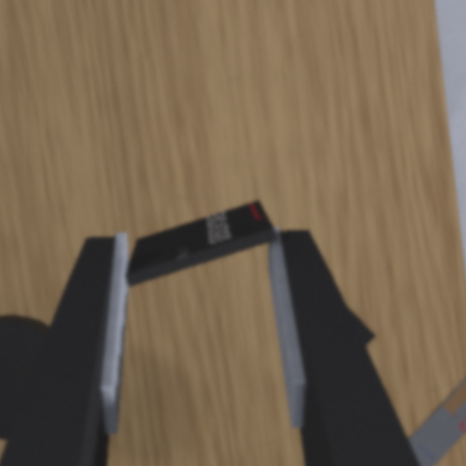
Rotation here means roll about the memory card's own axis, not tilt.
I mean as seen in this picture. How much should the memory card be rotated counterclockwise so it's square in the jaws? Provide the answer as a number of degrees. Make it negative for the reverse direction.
-16
